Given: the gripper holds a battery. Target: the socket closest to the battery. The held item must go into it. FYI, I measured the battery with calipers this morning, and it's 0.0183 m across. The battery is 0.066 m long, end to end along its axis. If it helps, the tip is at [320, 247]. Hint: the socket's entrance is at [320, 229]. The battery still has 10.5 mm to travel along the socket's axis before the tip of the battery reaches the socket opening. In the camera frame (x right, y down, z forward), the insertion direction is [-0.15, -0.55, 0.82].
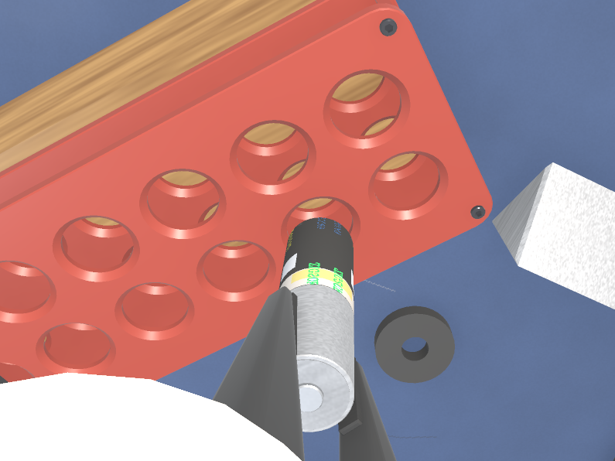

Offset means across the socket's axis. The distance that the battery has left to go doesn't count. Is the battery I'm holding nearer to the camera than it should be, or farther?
It's nearer than it should be.

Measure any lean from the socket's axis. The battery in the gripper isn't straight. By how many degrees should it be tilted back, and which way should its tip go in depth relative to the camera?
13°, tip toward the camera

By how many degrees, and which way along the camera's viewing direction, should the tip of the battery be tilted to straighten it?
13° toward the camera

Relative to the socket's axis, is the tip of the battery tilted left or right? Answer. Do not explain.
Right

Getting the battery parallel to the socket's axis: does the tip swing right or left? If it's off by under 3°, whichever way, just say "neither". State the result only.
Left

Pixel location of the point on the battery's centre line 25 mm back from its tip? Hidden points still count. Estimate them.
[316, 292]

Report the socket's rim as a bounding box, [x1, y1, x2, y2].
[287, 202, 354, 256]

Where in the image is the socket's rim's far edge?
[326, 255]

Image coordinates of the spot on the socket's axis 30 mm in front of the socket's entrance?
[336, 299]

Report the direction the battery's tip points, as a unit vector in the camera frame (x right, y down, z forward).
[0.02, -0.37, 0.93]

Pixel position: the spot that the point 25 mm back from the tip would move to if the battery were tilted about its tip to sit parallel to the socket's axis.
[333, 308]

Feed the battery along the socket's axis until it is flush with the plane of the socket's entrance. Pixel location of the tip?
[315, 224]
